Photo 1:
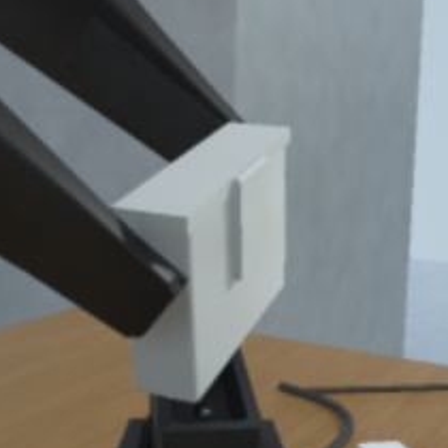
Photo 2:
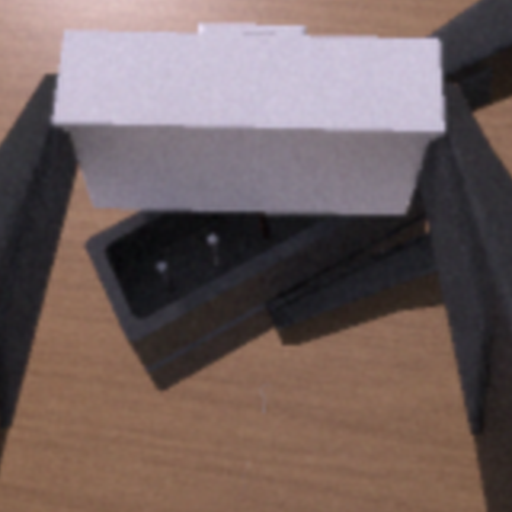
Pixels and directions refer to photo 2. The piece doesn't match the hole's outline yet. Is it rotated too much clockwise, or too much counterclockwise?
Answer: It's rotated too much clockwise.
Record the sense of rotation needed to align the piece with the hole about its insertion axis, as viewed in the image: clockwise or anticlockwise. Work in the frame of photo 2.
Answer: anticlockwise
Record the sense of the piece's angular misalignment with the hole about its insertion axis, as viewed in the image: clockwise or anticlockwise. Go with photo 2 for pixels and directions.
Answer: clockwise
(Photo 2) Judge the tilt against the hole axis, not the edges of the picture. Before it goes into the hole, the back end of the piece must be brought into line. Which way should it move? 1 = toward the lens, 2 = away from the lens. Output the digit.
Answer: 2
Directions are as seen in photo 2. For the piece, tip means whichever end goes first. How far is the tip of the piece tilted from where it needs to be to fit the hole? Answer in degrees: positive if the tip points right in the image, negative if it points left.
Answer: -4°
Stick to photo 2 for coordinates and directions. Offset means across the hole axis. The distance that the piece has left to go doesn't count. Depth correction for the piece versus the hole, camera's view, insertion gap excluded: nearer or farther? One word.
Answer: nearer
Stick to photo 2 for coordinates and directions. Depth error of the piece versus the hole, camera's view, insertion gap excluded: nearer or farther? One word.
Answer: farther
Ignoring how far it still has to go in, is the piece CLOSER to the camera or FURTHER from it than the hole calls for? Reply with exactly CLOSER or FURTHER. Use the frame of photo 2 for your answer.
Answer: FURTHER
